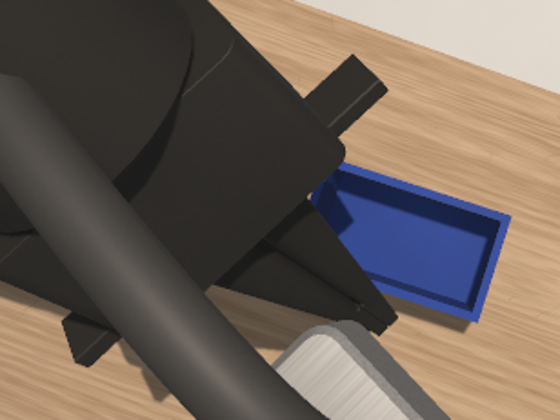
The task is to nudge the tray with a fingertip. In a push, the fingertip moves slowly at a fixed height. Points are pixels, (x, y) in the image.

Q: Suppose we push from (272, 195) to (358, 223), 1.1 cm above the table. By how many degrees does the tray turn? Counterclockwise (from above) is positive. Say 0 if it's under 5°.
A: 0
